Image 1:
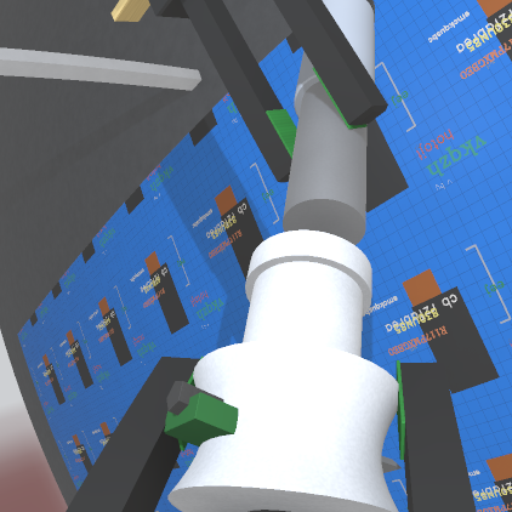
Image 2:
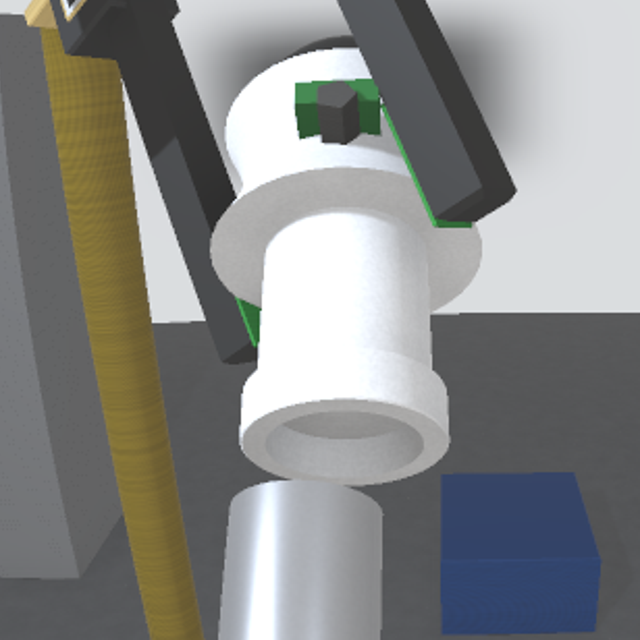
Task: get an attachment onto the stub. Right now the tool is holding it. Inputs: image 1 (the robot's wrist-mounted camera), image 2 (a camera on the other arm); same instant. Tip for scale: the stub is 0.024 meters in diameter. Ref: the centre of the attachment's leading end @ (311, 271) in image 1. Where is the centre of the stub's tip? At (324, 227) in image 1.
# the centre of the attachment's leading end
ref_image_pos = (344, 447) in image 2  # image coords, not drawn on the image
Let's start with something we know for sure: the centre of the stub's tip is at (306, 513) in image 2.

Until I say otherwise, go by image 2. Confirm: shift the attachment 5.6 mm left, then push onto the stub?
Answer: No. Swing the attachment's rear end 2.3 deg right and 3.5 deg to the far side, pivoting on its leading end. Then make that move, and push it straight on.
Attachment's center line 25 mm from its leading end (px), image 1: (301, 348)
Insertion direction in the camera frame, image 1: [-0.01, -0.76, 0.65]
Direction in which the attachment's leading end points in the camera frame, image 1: [0.01, -0.71, 0.71]
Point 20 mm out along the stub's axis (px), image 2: (313, 404)
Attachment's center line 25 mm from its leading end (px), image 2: (345, 317)
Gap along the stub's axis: 12.3 mm
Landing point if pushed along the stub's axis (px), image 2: (341, 516)
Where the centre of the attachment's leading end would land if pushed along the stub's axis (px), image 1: (314, 237)
